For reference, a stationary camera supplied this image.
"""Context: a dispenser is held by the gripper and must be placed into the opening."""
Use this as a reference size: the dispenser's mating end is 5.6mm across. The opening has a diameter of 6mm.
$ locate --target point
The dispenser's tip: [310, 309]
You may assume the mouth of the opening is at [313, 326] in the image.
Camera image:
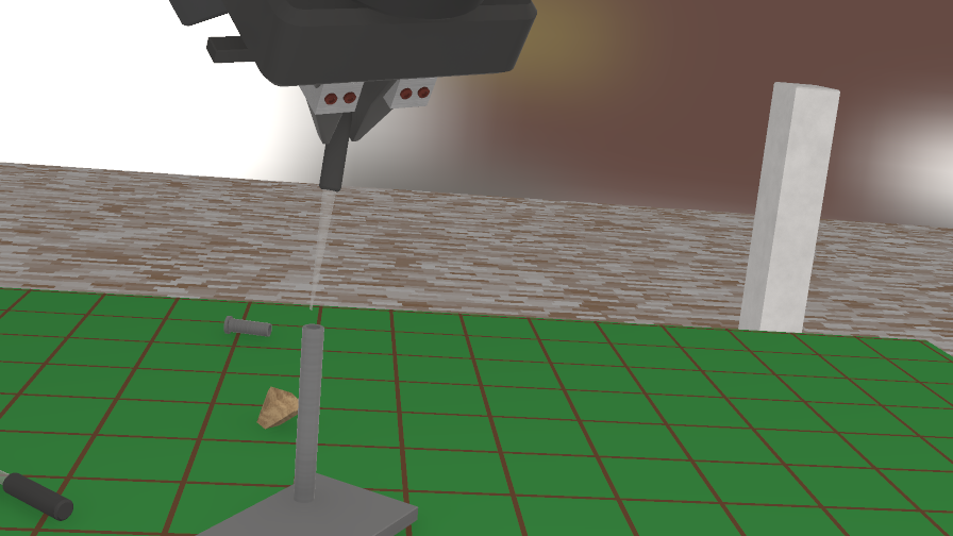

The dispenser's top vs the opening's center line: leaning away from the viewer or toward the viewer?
away
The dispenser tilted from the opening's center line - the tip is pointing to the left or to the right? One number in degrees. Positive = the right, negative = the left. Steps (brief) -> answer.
Tip at [310, 309]
50 mm back along its center line: [329, 192]
If it were straight, that would be at [317, 192]
The difference has a component of 12.2 px to the right
At about 2.42 px/mm, that's 12.2 / 2.42 = 5.0 mm
Its top leans asin(5.0 / 50) = 6° that way, so its tip points to the left
Answer: -6
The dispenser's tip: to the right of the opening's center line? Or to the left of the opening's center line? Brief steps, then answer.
Tip at [310, 309], opening at [313, 326]
Gap along the axis ≈ 6.7 mm
Pushed straight in, it lands at [309, 324]
Its miss has a component of 3.6 px to the left
Scale that way ≈ 2.39 px/mm
Offset = 3.6 / 2.39 = 1.5 mm
Answer: left
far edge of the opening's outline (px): [313, 324]
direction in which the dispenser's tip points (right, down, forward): [-0.16, 0.99, 0.00]
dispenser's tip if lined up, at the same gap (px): [314, 311]
